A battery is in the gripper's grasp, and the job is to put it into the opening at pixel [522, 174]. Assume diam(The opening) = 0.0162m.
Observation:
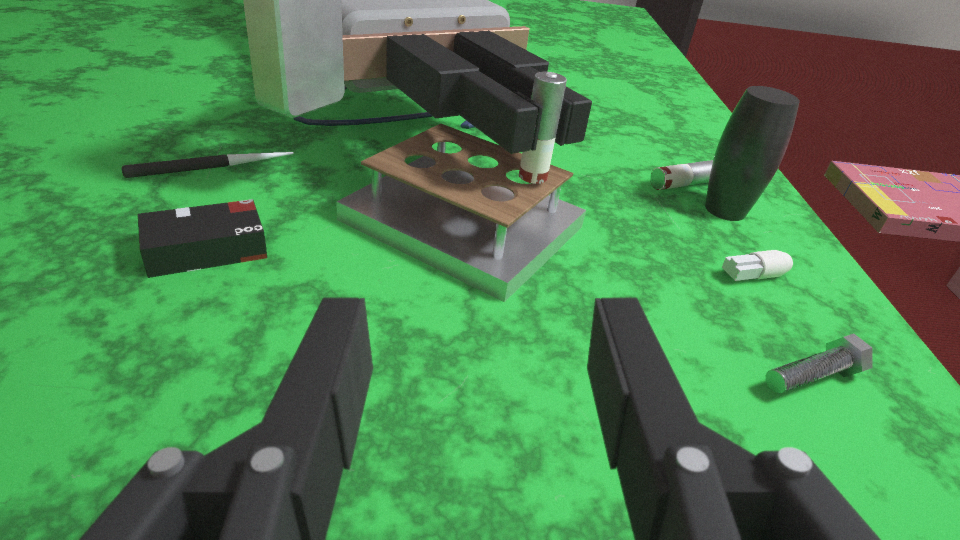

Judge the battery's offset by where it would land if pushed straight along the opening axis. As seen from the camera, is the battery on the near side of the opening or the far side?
near
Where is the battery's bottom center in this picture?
(532,177)
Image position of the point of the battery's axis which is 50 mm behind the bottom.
(551,76)
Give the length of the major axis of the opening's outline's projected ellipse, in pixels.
32 px
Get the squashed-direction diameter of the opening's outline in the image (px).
15 px
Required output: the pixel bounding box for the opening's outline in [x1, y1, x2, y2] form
[506, 166, 537, 182]
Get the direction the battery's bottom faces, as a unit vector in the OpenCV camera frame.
[-0.11, 0.80, 0.59]
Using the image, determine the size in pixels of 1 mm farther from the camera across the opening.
0.9
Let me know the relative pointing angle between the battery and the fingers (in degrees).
91 deg
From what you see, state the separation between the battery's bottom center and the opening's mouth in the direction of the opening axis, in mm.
2.9 mm
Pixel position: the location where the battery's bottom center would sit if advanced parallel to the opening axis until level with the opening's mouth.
(531,182)
